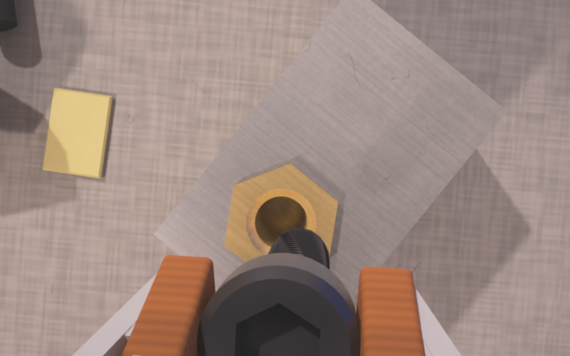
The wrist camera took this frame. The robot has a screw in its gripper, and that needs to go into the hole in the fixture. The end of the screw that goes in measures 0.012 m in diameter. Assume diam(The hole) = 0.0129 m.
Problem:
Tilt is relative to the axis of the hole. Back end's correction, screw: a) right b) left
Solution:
a
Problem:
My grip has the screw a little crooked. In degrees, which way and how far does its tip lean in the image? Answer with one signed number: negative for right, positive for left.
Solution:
-4°
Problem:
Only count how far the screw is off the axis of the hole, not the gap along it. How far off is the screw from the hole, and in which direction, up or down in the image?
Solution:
4.1 mm down
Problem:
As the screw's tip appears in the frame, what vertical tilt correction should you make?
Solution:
Tip tilted down
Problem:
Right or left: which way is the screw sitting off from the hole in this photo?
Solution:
right
